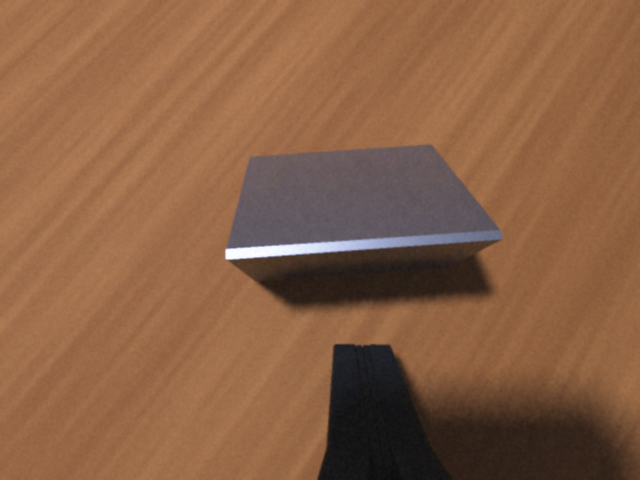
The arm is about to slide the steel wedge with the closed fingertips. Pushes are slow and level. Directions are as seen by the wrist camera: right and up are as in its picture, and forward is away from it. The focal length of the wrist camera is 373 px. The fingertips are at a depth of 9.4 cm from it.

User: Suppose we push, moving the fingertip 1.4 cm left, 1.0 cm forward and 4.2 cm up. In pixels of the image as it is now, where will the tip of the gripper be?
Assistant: (305, 216)

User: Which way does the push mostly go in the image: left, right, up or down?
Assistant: up

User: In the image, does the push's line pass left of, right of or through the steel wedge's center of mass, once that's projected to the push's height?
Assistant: Left of it

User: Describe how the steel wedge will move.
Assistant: It slides, and turns clockwise by about 25° (seen from above).
